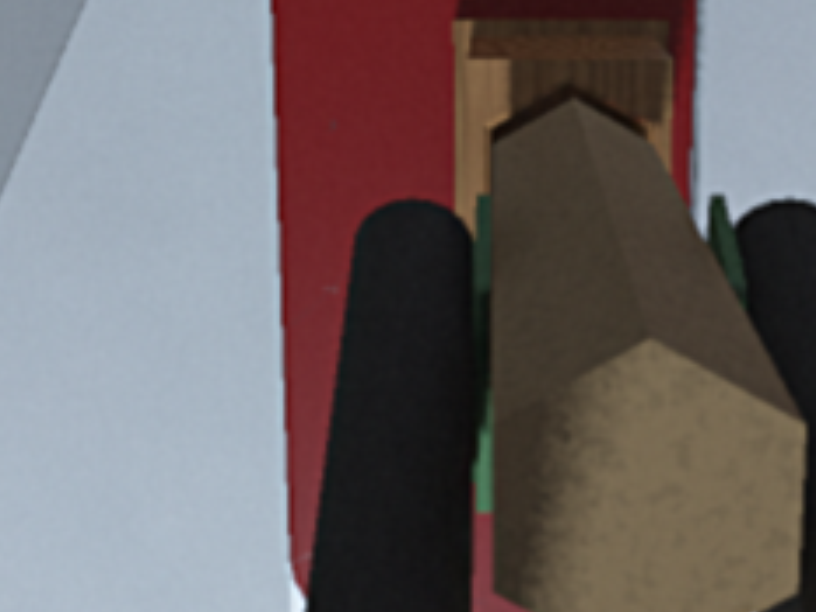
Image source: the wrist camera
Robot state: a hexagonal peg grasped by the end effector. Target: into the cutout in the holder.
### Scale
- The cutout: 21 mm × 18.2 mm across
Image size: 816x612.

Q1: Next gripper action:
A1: It's lined up and straight, so slide it straight in.
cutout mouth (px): (569, 174)
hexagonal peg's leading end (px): (572, 190)
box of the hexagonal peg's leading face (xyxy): [492, 104, 653, 274]
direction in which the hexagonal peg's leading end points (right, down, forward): [0.00, -0.26, 0.97]
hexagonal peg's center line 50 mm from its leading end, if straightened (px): (601, 308)
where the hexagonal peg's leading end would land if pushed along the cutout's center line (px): (569, 176)
